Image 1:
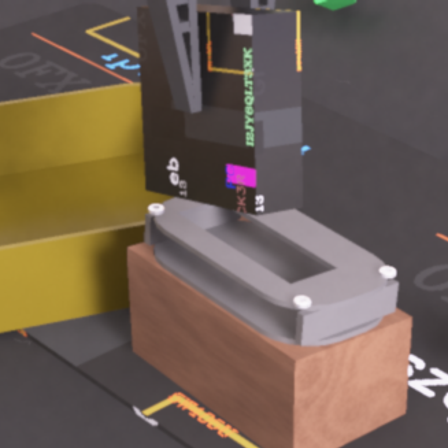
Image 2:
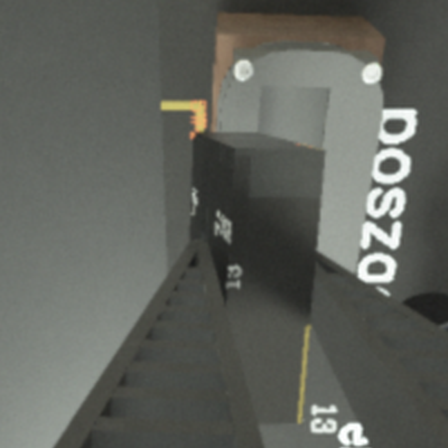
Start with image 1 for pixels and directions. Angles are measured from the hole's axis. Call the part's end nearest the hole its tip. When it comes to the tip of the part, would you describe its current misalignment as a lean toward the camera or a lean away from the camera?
Toward
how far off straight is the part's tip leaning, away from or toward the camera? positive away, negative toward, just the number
-14°
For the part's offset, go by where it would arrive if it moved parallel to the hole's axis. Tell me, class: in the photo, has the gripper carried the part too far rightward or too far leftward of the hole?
It has carried it too far leftward.
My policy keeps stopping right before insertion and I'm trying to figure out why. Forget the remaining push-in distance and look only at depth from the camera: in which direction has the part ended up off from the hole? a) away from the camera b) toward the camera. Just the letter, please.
b
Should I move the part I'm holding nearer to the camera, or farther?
I should move it farther.
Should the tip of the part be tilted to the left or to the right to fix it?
The tip should be tilted to the left.
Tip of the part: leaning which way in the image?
Right
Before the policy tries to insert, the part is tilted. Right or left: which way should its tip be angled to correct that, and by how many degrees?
Left, 5 degrees
